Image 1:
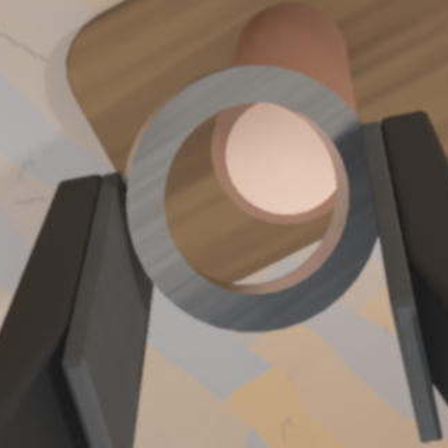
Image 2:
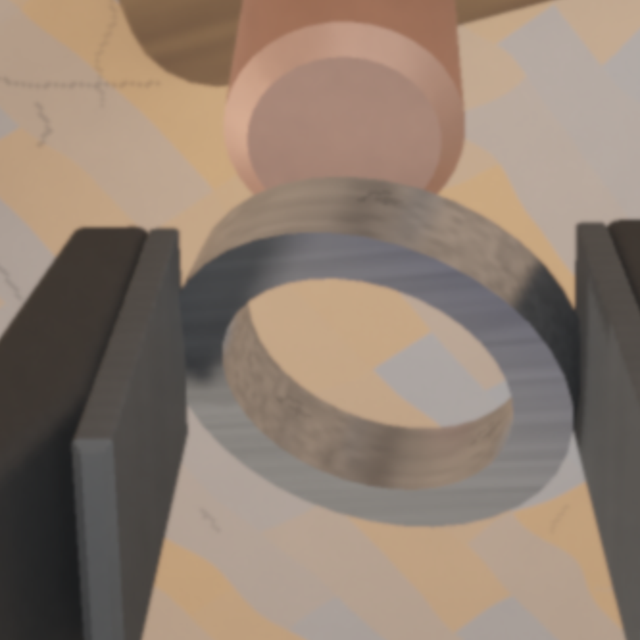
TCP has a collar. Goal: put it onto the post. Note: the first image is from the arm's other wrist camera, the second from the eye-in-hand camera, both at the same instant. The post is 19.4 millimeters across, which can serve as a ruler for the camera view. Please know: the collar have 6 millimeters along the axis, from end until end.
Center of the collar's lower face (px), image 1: (248, 191)
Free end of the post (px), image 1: (285, 155)
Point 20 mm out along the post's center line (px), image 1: (283, 209)
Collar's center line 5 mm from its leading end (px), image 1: (256, 196)
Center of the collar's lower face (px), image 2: (386, 328)
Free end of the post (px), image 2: (344, 142)
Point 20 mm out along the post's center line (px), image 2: (338, 291)
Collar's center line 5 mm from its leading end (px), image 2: (368, 381)
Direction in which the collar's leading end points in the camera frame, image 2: [0.25, -0.59, 0.77]
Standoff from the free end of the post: 20.4 mm
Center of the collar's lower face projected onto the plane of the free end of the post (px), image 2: (386, 173)
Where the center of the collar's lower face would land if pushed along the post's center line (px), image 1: (255, 139)

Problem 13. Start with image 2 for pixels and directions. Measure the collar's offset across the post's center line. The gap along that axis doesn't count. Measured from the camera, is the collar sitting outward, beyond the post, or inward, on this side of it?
Outward

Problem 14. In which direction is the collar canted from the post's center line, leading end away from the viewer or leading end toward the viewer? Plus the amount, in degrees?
Toward, 10.1°

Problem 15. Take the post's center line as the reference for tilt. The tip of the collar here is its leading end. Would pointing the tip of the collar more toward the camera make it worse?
Yes

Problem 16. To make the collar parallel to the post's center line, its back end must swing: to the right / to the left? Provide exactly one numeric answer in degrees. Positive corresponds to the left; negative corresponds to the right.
-14.4

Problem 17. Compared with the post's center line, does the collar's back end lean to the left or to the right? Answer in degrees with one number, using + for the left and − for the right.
+14.4
